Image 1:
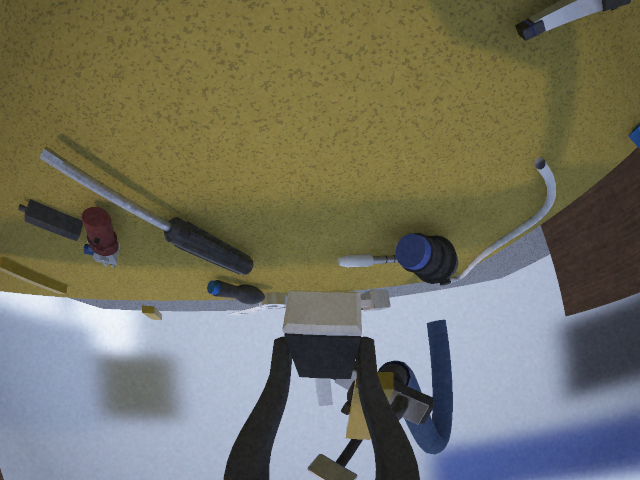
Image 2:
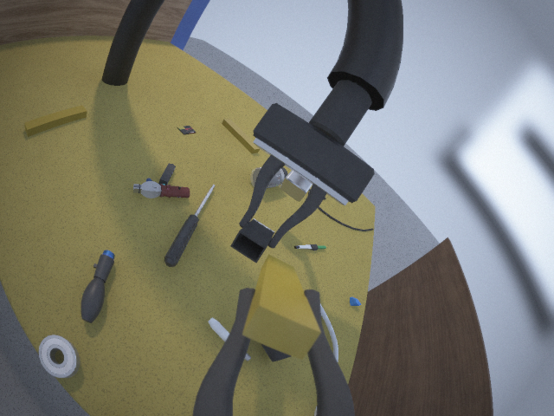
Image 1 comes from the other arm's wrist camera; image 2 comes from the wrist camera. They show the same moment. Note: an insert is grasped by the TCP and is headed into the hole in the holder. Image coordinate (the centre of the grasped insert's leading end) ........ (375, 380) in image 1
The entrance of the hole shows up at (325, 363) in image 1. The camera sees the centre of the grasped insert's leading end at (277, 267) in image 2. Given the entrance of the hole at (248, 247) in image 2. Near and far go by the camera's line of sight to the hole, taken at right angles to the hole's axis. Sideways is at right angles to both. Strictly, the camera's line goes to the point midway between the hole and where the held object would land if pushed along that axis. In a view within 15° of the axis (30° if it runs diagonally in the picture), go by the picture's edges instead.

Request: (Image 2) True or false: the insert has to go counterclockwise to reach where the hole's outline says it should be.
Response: False.
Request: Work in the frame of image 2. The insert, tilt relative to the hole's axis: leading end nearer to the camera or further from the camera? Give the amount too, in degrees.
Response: 13° further
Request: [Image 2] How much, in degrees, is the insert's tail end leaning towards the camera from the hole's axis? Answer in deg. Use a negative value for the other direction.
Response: 13
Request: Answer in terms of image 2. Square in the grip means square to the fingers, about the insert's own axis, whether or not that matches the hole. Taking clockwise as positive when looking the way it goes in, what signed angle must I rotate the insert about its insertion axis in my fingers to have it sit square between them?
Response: -26°
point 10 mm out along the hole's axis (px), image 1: (326, 369)
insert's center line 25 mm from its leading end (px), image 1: (369, 397)
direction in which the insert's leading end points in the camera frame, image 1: [-0.02, -0.86, -0.50]
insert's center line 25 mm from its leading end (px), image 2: (278, 274)
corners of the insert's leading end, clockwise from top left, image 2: (268, 254), (293, 266), (286, 280), (261, 267)
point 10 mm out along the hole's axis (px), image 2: (245, 250)
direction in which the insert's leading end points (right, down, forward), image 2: [-0.01, 0.06, 1.00]
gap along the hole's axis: 15.6 mm
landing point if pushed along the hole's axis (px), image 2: (279, 260)
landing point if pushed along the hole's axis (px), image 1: (379, 372)
